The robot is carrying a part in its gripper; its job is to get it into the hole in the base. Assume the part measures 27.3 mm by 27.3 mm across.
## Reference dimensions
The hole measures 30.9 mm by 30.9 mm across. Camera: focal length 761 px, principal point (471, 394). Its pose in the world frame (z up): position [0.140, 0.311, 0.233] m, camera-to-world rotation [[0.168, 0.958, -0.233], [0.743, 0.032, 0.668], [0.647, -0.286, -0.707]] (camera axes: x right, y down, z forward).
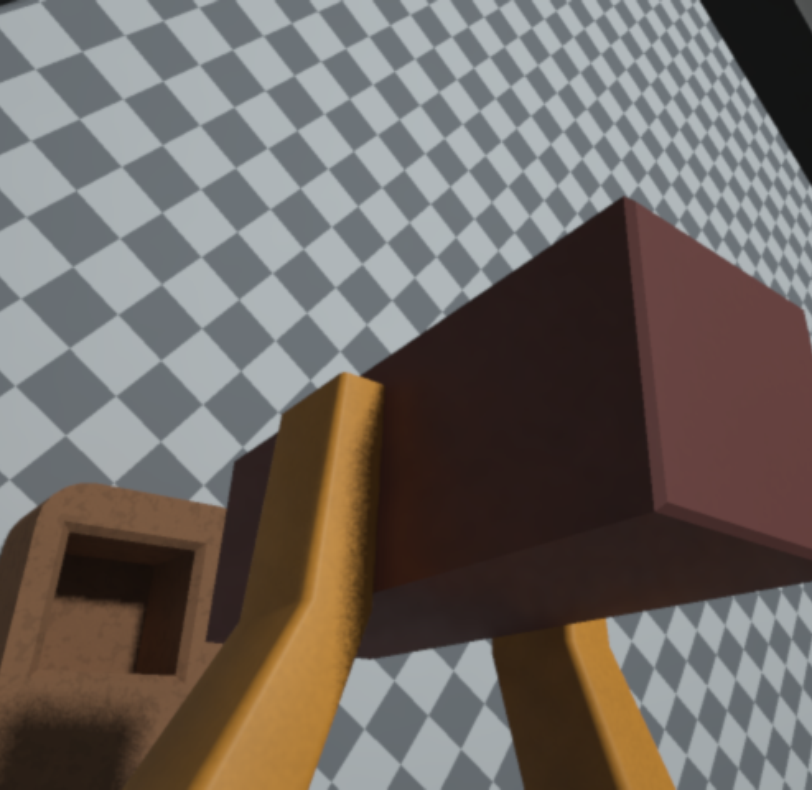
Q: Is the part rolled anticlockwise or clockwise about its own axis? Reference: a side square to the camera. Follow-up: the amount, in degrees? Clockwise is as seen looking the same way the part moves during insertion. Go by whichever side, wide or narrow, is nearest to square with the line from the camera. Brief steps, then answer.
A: Across its tip, its midline runs from (291, 647) to (309, 485)
Square to the camera, that would run from (328, 640) to (274, 486)
So it's rolled about 29° clockwise
Answer: 29° clockwise
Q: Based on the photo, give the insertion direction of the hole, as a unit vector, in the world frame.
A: [0.00, 0.00, -1.00]
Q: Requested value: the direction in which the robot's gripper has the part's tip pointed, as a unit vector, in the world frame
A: [0.06, 0.02, -1.00]
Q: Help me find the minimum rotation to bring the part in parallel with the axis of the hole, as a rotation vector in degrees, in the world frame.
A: [-1, 3, 0]
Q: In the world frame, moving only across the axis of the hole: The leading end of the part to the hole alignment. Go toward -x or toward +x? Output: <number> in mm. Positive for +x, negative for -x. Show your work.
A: Move toward the bottom of the picture ≈ -1.1 mm, along [0.99, 0.12, 0.00]
Move further from the camera ≈ 0.4 mm, along [-0.12, 0.99, 0.00]
x: -1.1 × 0.99 + 0.4 × -0.12 = -1.1 mm
Answer: -1.1
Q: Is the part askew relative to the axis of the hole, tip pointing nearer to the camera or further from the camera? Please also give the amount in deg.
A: 1° further
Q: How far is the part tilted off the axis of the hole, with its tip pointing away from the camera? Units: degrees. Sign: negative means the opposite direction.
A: 1
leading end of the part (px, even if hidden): (301, 562)
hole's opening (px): (125, 604)
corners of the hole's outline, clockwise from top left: (71, 530), (198, 549), (178, 675), (39, 669)
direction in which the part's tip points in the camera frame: [-0.62, 0.34, 0.70]
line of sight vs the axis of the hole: 18°
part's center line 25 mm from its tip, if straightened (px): (390, 538)
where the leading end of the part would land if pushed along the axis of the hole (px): (124, 609)
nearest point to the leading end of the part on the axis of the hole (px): (301, 555)
